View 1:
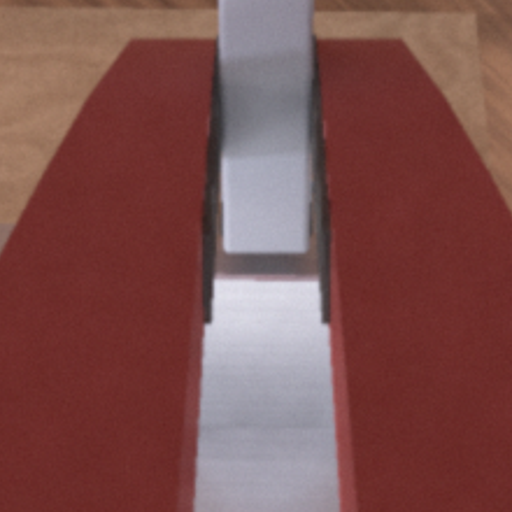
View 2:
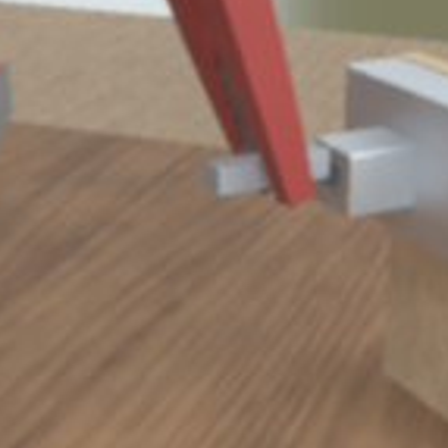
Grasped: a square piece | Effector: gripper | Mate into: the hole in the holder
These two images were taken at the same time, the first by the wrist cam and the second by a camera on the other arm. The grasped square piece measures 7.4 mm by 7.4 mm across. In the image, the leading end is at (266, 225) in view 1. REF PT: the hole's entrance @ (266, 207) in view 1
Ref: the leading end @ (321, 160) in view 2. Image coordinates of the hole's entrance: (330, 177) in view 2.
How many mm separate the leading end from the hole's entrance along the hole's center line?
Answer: 3 mm

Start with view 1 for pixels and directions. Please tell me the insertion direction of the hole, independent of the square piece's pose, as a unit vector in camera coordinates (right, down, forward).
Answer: [0.00, 0.77, 0.64]

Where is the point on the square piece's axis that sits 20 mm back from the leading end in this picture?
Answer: (266, 51)

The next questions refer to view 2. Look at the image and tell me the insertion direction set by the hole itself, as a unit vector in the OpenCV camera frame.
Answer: [0.86, -0.11, 0.50]

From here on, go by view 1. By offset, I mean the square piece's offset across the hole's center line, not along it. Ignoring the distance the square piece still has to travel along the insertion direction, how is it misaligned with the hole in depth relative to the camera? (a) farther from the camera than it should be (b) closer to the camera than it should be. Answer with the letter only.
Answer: b

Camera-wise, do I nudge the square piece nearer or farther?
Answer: farther

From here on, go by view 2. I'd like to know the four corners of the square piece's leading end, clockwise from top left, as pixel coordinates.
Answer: (314, 142), (329, 150), (329, 177), (313, 170)

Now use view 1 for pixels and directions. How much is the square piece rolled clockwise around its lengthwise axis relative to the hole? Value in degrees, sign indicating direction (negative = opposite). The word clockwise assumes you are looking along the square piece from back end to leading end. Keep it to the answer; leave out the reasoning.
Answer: -1

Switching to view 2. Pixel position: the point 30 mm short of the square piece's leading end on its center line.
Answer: (218, 177)

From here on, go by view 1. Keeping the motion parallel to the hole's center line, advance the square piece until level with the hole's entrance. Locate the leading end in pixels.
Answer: (266, 247)

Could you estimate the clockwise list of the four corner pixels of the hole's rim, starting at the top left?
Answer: (222, 174), (313, 176), (312, 241), (218, 239)

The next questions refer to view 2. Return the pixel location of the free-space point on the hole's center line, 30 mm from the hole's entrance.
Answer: (228, 195)

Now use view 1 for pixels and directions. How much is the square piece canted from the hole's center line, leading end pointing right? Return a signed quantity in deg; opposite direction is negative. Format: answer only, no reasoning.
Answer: 0

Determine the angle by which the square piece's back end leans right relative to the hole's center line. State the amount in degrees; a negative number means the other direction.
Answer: 0

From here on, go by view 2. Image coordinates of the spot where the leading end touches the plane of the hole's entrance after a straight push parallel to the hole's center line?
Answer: (330, 158)
